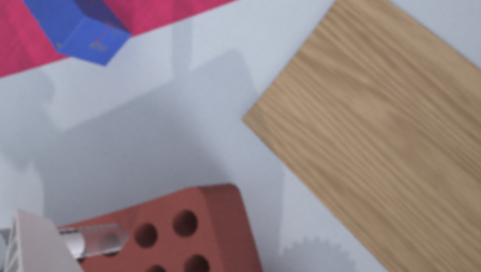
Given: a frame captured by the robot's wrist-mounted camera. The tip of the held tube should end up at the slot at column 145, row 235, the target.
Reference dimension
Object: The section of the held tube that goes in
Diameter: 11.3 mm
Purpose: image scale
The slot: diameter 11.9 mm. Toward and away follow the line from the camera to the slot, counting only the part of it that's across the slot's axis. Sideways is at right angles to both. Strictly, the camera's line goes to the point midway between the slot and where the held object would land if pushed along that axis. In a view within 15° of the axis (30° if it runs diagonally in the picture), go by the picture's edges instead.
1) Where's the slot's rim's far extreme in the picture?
(133, 237)

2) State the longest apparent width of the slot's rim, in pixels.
27

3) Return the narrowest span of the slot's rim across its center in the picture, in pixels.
24

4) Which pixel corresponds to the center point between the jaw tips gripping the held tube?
(21, 240)

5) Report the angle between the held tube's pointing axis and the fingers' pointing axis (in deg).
47

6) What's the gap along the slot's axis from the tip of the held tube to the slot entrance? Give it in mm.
2.2 mm

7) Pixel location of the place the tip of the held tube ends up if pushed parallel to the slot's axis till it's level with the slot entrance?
(129, 234)

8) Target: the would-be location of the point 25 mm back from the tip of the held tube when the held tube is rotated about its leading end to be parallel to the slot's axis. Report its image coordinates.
(89, 240)

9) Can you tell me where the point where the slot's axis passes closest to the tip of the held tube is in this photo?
(142, 235)

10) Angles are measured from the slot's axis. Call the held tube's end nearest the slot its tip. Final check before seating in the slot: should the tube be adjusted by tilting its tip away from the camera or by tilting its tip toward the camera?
It should be adjusted by tilting its tip 5° toward the camera.

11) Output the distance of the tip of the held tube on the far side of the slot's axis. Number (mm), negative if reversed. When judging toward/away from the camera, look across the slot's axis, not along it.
7.7

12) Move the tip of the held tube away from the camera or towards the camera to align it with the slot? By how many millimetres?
7.7 mm towards

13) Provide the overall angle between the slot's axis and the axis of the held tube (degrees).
5
